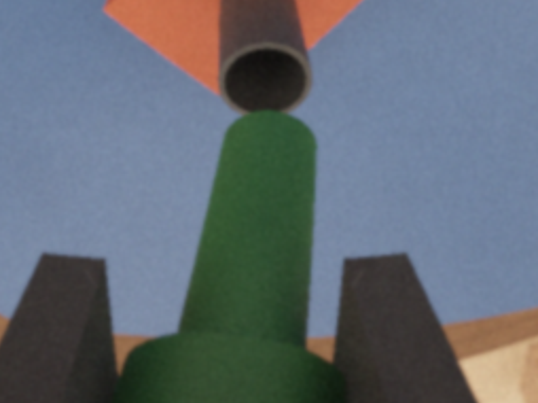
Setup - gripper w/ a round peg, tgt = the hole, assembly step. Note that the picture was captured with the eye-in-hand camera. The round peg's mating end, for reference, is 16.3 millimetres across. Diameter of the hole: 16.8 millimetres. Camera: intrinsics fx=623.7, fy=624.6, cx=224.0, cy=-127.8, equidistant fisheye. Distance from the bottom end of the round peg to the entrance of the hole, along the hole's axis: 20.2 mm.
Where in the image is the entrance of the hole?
(265, 82)
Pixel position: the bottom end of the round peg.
(270, 140)
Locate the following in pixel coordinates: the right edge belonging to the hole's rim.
(306, 78)
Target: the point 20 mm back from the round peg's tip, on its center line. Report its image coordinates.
(259, 224)
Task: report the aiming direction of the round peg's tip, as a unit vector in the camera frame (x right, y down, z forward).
[0.14, -0.29, 0.95]
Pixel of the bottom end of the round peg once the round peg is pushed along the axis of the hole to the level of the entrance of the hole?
(264, 76)
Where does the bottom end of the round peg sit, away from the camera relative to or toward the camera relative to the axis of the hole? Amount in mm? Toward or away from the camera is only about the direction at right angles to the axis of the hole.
Toward, 2 mm
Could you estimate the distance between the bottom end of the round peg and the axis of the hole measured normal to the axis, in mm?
2 mm
